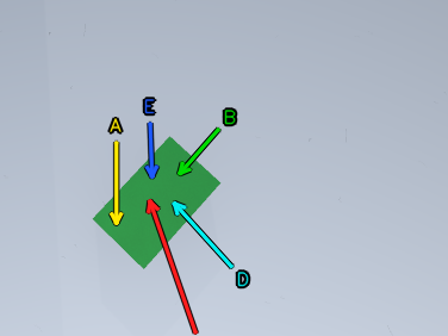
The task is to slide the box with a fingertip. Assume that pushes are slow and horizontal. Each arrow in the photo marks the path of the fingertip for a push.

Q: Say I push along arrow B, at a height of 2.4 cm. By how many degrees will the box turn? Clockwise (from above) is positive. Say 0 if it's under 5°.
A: 0
